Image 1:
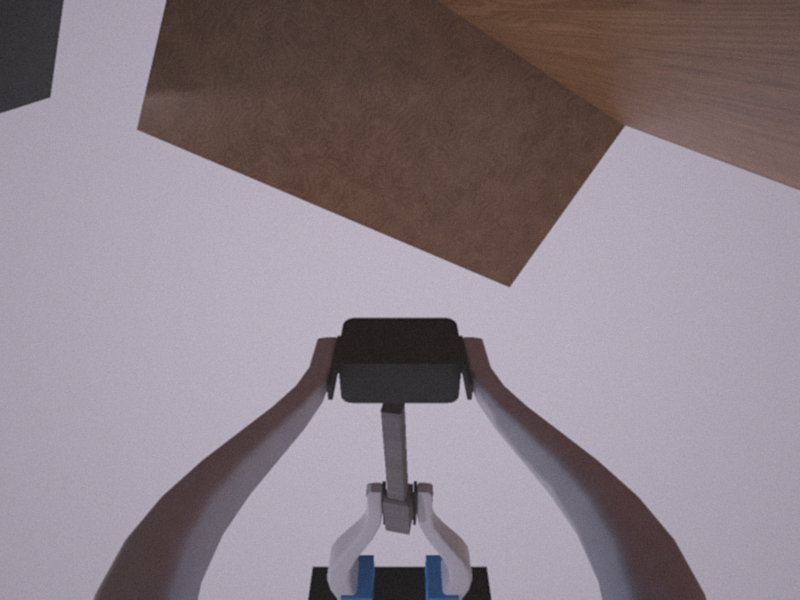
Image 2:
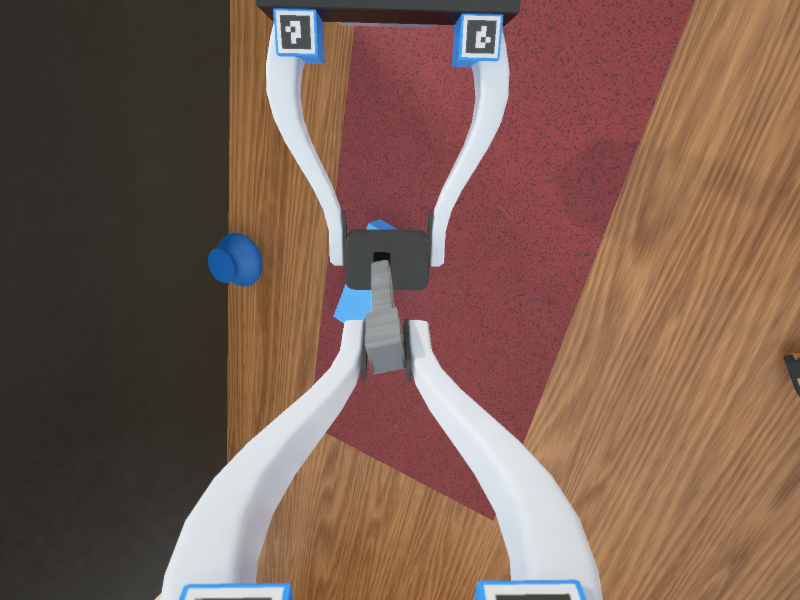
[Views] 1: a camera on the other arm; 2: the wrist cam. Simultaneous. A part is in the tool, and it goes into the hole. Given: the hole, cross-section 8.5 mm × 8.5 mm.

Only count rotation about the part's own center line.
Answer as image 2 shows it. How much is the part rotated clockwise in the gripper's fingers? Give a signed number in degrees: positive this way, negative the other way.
-12
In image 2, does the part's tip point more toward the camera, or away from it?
Away
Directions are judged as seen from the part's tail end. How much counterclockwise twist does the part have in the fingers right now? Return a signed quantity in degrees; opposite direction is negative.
12
